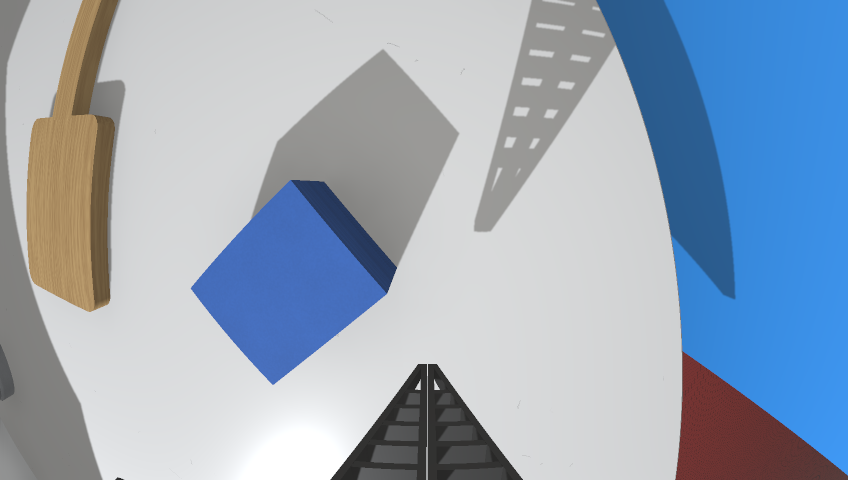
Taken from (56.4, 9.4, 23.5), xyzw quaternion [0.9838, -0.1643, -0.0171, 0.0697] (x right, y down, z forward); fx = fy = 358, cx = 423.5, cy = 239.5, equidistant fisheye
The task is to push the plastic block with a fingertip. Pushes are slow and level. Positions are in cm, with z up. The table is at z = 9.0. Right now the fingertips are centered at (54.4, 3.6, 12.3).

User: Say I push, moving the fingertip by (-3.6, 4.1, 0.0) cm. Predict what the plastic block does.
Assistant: It slides along with almost no turn.

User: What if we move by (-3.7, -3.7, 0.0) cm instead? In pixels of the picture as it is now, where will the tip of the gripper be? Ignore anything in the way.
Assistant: (369, 462)
